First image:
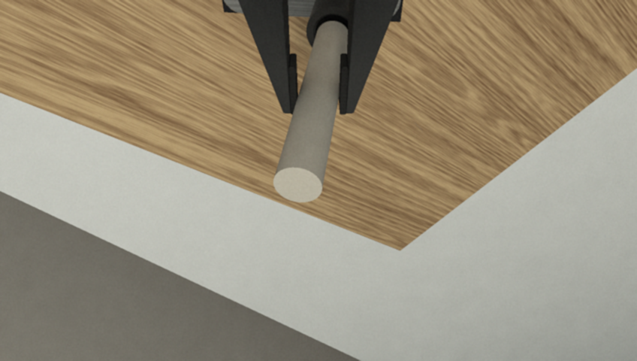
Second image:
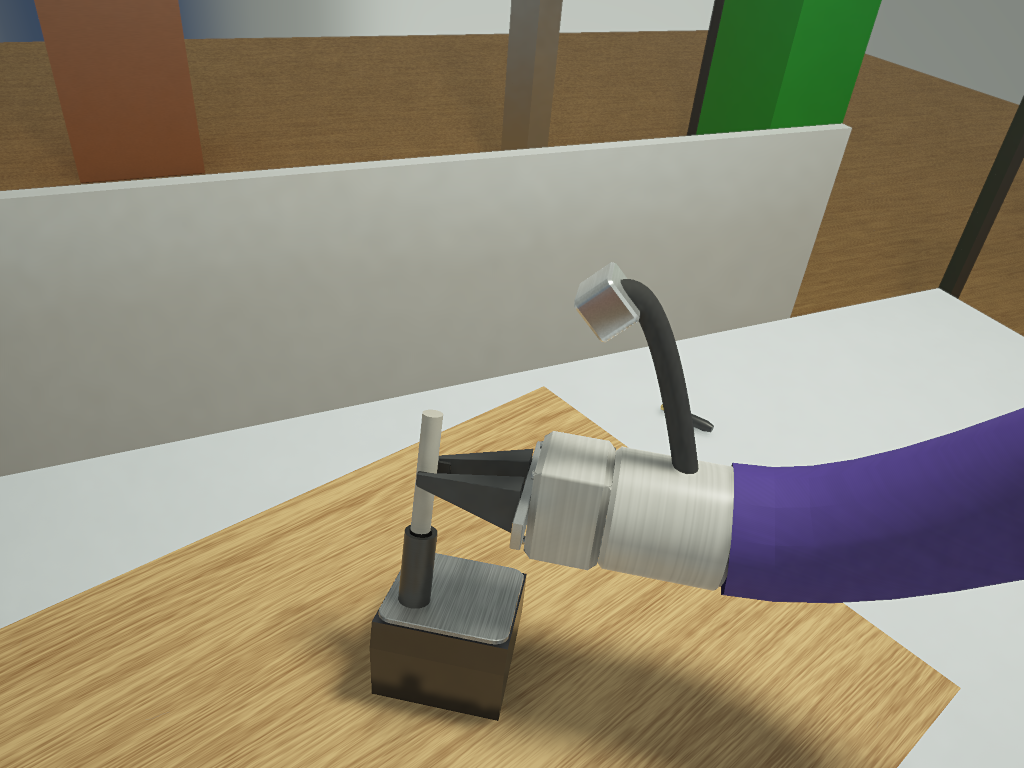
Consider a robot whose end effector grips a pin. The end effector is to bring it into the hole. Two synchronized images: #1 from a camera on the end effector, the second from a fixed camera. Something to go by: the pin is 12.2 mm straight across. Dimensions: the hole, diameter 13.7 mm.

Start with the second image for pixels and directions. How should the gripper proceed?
It's lined up and straight, so slide it straight in.
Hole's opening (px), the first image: (333, 33)
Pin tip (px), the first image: (332, 36)
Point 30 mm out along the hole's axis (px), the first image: (322, 78)
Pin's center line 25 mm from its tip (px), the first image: (324, 73)
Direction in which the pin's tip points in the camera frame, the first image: [0.14, -0.70, 0.70]
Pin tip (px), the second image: (420, 529)
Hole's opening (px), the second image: (421, 531)
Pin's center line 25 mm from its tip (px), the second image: (424, 492)
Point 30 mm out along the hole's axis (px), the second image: (425, 487)
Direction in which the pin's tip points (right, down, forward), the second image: [-0.13, 0.94, 0.31]
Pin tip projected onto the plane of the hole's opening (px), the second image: (420, 531)
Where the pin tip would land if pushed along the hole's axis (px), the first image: (333, 34)
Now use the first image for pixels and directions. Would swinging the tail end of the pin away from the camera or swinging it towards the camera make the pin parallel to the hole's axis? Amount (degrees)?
0.3° away
